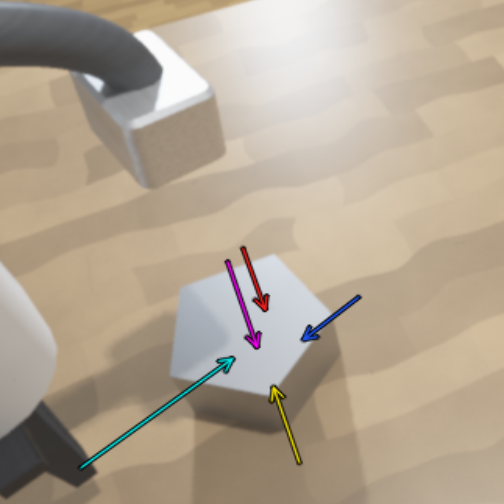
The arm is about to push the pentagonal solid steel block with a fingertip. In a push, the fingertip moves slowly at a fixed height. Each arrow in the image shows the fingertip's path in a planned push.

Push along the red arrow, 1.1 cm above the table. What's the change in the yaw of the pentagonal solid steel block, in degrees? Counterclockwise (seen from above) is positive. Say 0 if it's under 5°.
-10
